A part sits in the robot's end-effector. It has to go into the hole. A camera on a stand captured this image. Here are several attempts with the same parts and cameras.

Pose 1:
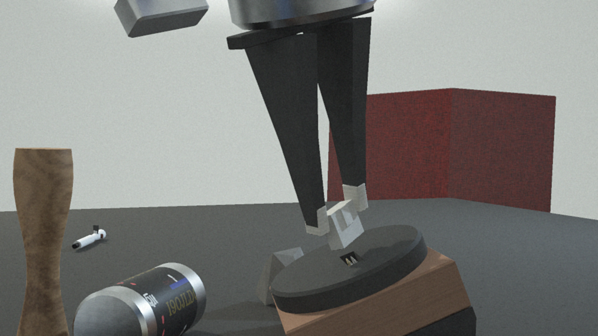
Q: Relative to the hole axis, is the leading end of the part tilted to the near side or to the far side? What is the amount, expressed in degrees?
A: 0 degrees

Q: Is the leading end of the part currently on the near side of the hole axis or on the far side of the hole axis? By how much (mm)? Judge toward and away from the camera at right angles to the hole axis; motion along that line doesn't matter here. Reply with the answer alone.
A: 0 mm

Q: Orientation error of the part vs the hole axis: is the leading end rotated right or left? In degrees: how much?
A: 0 degrees

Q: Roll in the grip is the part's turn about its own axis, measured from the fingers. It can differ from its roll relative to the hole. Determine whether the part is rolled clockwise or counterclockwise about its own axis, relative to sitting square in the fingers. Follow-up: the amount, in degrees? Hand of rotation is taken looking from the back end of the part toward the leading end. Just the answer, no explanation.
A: 12 degrees counterclockwise

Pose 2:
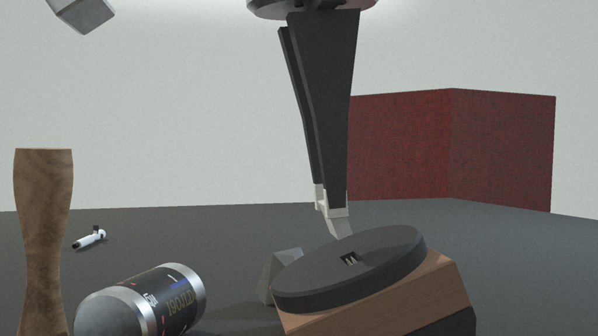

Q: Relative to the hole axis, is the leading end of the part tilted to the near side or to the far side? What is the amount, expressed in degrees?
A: 0 degrees

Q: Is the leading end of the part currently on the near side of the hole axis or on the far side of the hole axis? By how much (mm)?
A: 0 mm

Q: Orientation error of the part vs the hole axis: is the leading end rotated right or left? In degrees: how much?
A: 0 degrees

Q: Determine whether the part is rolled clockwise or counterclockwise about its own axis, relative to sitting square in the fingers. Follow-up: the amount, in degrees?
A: 0 degrees

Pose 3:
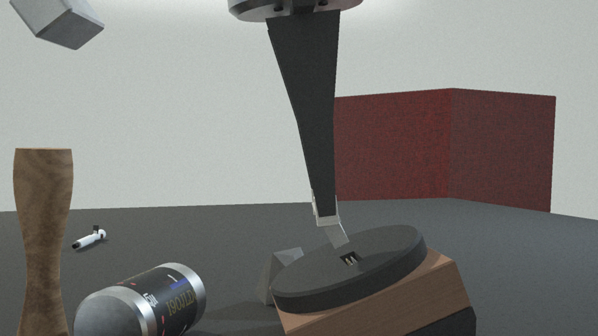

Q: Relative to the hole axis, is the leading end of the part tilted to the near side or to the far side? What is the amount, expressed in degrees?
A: 12 degrees to the far side

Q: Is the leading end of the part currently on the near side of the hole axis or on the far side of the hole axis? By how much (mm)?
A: 5 mm to the near side

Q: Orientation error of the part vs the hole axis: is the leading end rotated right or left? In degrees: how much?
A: 7 degrees right

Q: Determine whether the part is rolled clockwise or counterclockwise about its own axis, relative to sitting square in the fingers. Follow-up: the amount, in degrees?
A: 1 degree clockwise

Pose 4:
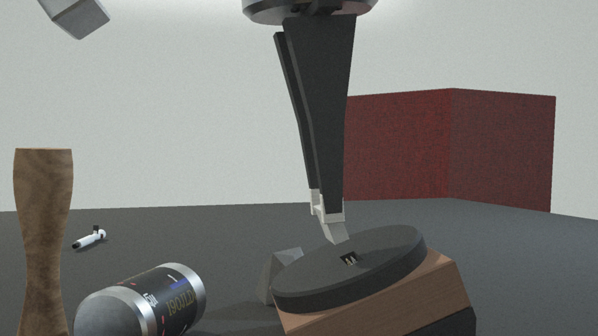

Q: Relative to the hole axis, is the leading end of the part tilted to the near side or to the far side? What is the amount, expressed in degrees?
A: 0 degrees

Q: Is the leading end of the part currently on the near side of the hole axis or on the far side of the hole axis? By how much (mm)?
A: 0 mm

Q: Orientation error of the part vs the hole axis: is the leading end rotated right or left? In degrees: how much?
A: 0 degrees

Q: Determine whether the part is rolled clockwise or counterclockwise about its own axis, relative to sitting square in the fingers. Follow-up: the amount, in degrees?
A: 1 degree counterclockwise

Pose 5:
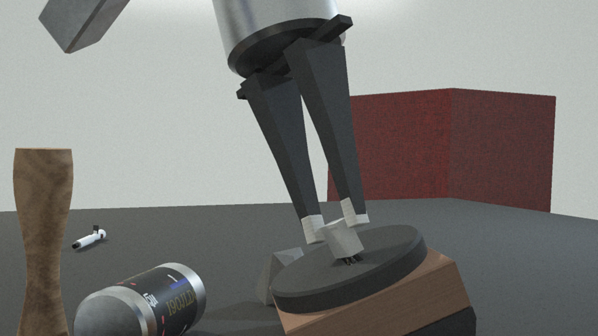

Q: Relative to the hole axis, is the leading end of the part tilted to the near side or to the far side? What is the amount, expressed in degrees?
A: 8 degrees to the near side

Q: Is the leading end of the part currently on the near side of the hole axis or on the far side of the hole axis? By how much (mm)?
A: 0 mm

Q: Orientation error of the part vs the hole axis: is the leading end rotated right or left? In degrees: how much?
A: 5 degrees right

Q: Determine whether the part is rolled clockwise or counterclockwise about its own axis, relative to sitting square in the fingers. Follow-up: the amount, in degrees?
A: 26 degrees clockwise
